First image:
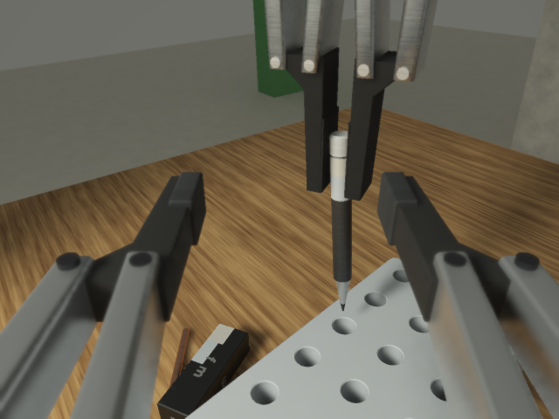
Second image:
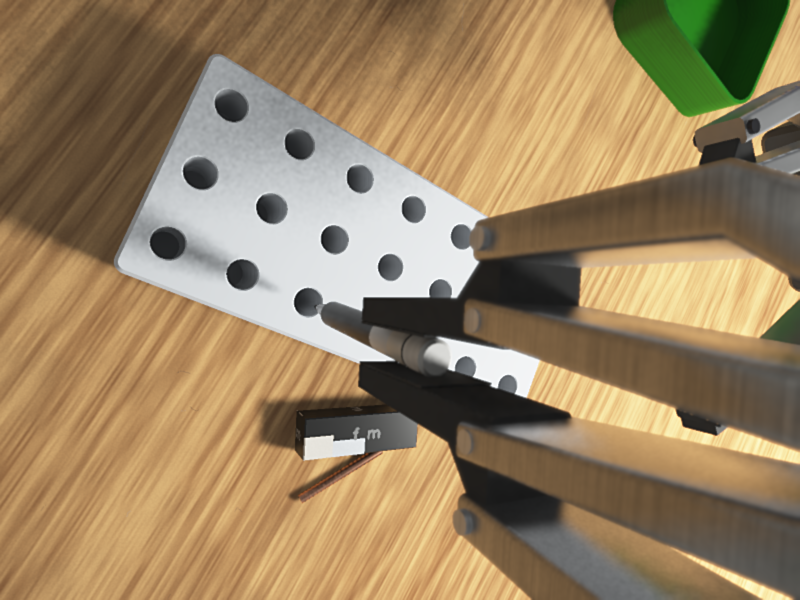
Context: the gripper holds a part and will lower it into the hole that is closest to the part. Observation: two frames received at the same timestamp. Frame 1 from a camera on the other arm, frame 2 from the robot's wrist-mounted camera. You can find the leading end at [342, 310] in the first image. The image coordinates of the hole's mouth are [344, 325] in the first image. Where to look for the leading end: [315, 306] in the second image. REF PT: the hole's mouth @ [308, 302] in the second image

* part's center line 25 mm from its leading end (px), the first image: [342, 274]
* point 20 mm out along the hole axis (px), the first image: [345, 298]
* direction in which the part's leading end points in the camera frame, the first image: [0.08, 0.88, 0.47]
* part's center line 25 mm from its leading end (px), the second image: [334, 314]
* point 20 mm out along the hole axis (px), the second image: [322, 305]
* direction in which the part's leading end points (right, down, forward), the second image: [-0.44, -0.12, 0.89]
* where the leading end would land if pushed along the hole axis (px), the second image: [307, 304]
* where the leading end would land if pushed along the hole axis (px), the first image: [342, 324]
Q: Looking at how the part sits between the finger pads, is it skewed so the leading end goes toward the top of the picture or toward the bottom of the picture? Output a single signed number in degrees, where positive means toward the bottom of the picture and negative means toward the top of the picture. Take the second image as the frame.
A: -4
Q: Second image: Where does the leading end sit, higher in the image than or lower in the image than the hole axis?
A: lower
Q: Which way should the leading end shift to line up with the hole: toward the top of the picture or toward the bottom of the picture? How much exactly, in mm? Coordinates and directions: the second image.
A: up, 1.1 mm
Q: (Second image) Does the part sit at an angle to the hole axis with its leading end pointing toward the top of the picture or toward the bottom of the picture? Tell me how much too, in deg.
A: up, 3 deg
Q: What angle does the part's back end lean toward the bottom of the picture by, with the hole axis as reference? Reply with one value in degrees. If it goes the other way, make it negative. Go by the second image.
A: 3
